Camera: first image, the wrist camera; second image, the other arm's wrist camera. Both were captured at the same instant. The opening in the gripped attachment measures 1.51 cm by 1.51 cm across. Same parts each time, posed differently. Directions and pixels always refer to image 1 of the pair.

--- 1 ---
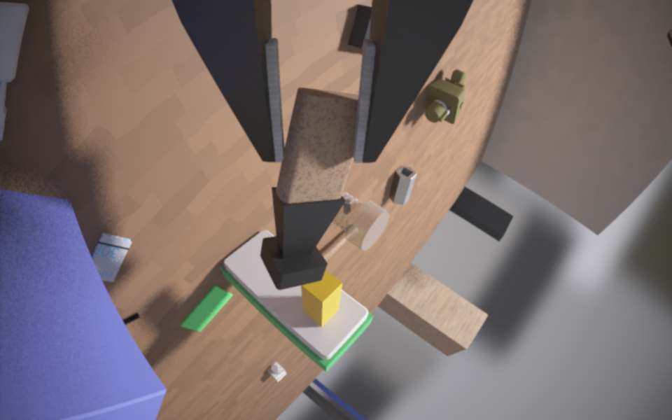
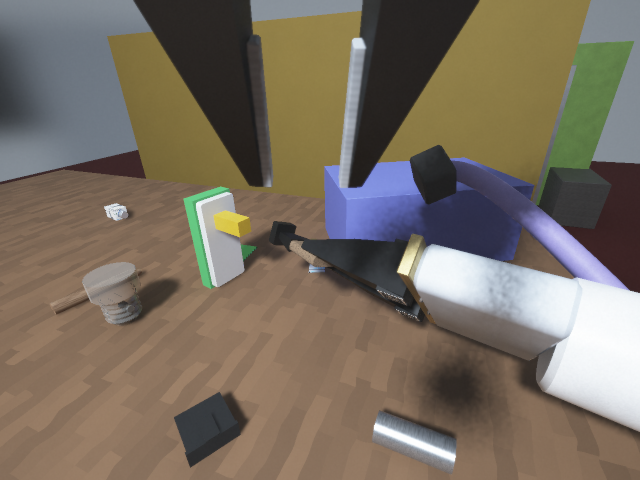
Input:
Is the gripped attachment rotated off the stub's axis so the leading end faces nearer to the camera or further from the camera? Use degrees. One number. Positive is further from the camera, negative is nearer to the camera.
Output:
-13
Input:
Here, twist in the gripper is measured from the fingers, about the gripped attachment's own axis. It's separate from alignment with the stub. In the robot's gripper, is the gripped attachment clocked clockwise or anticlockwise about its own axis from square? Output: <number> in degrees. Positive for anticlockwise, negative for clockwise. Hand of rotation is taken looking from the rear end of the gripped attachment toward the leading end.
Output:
+28
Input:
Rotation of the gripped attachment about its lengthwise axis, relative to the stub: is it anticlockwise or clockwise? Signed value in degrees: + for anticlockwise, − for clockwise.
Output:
-21
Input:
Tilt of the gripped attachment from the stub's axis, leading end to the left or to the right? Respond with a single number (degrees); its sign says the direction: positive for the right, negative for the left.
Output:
-14
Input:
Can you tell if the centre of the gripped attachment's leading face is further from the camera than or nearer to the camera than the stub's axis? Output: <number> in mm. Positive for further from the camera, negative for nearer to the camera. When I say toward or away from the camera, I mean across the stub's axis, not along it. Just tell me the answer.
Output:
-7.8
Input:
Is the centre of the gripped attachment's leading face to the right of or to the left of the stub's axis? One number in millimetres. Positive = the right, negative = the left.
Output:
-12.8
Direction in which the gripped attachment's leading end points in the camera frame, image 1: [-0.26, 0.80, 0.54]

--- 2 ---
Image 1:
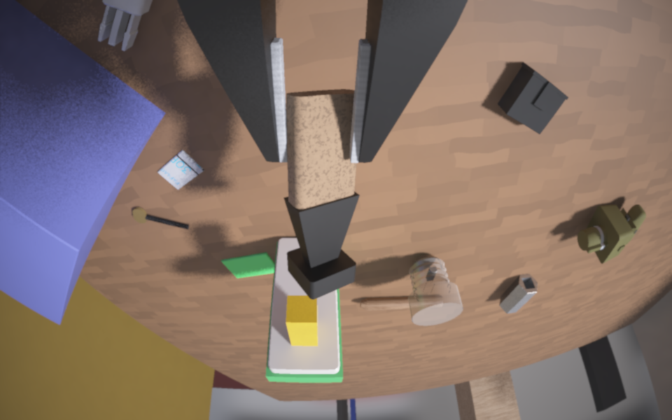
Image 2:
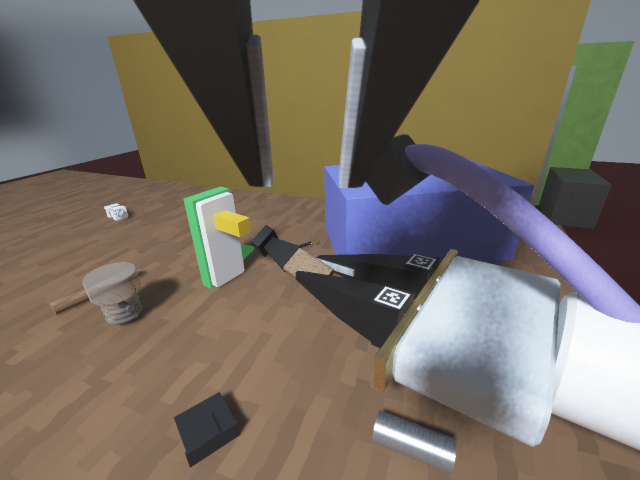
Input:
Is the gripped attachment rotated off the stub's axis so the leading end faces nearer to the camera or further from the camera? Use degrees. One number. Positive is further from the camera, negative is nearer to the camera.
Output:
-16
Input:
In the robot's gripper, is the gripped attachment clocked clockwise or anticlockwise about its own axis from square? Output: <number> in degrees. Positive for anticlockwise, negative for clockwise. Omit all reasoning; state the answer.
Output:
+31
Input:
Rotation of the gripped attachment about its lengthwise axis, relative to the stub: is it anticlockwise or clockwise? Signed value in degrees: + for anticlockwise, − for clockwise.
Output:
+31
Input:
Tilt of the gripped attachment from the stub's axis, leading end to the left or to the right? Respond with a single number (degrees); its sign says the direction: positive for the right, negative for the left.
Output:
-2
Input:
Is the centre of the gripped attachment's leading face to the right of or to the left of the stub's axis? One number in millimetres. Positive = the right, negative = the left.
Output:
+8.5
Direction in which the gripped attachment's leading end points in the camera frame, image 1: [-0.04, 0.86, 0.51]

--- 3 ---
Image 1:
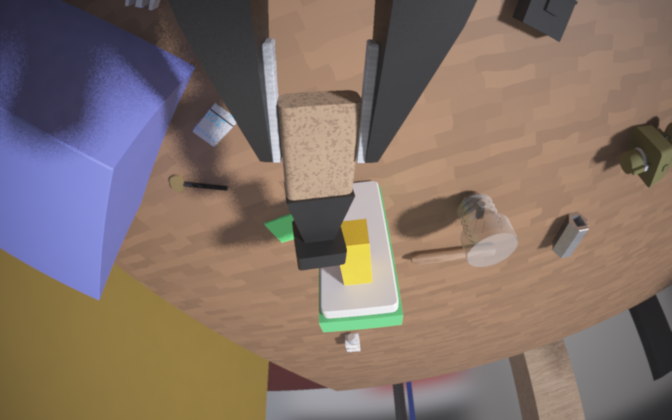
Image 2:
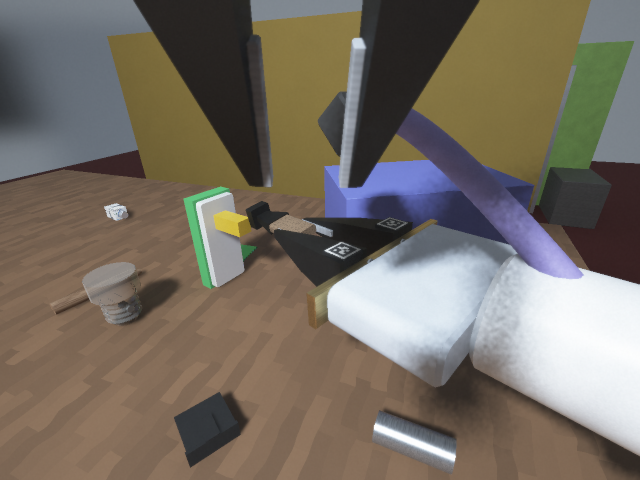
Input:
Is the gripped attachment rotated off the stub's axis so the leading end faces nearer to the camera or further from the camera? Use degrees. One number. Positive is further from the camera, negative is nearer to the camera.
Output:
+3
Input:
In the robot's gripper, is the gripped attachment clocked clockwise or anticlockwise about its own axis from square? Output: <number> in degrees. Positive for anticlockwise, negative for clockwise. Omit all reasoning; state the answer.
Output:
+9
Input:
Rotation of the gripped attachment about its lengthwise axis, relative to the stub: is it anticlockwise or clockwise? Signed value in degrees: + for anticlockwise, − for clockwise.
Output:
+9
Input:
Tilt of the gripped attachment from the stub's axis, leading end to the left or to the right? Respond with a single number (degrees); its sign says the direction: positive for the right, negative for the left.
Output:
-10
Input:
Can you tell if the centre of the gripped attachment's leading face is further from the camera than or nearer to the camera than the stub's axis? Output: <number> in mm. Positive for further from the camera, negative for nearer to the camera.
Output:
-6.4
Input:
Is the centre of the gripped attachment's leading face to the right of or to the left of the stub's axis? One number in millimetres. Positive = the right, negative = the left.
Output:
-15.0
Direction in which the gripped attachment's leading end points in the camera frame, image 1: [-0.04, 0.67, 0.75]

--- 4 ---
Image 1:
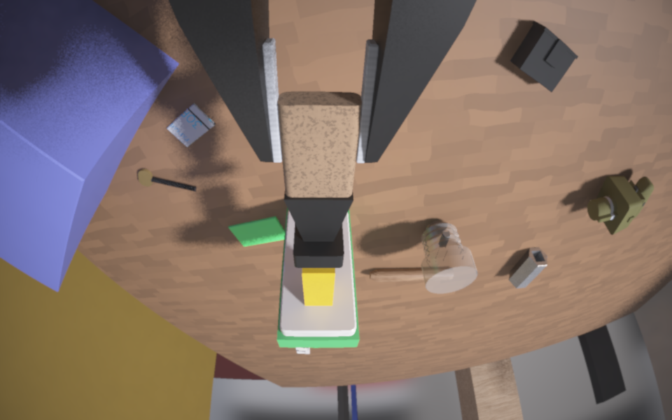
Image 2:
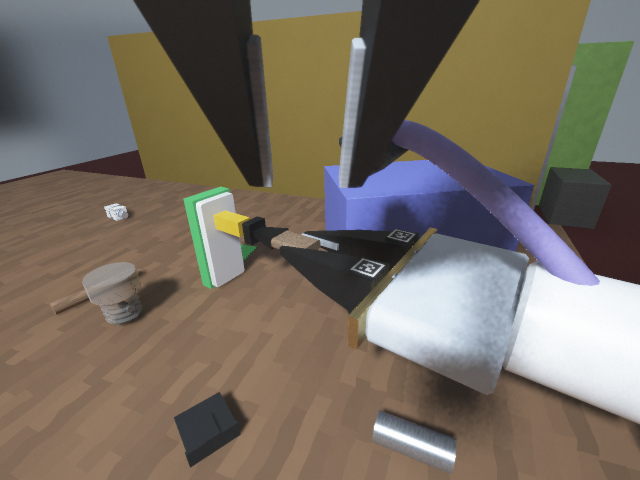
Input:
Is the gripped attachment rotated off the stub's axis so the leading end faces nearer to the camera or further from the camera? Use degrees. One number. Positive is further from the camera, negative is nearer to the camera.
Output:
0
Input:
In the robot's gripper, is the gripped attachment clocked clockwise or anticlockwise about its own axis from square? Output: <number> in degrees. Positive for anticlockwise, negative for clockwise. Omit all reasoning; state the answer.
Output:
0
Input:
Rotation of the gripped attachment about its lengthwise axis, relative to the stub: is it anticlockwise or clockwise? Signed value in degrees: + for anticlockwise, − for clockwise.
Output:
0
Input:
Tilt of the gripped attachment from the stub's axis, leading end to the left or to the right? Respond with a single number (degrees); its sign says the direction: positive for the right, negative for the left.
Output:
0
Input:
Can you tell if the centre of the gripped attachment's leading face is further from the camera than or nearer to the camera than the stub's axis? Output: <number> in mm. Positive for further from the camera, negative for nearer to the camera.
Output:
0.0
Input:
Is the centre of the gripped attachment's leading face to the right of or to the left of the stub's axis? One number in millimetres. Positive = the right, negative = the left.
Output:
0.0
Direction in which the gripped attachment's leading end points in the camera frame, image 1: [-0.04, 0.67, 0.75]

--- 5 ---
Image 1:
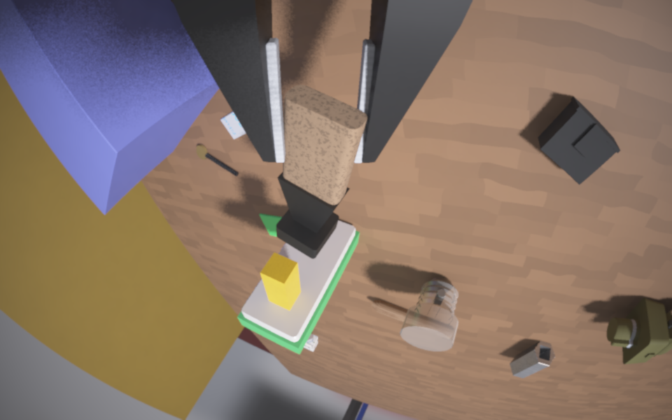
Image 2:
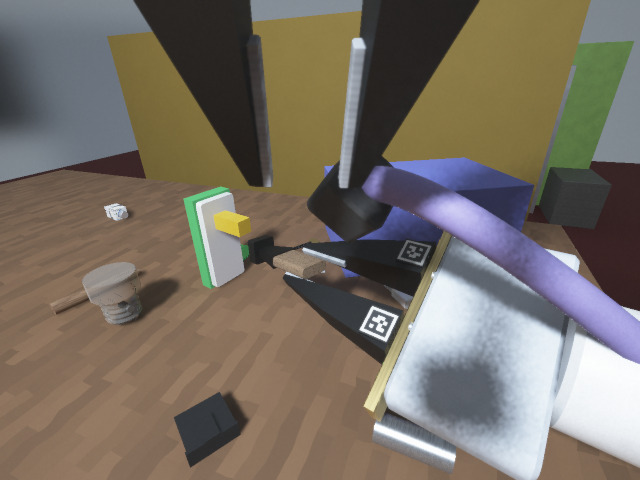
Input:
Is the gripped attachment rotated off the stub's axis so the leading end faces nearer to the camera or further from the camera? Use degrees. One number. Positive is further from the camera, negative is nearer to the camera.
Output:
+11
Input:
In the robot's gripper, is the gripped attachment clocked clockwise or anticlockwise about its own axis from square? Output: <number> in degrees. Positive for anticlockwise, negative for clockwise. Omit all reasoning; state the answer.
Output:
-32
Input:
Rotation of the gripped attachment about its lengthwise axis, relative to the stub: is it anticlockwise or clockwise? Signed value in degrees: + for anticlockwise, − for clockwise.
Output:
-5
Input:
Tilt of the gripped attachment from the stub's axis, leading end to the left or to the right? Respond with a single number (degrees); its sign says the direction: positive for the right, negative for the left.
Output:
-4
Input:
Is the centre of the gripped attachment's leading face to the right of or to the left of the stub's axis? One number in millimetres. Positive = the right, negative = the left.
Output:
+14.7
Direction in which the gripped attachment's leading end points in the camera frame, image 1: [-0.14, 0.52, 0.84]
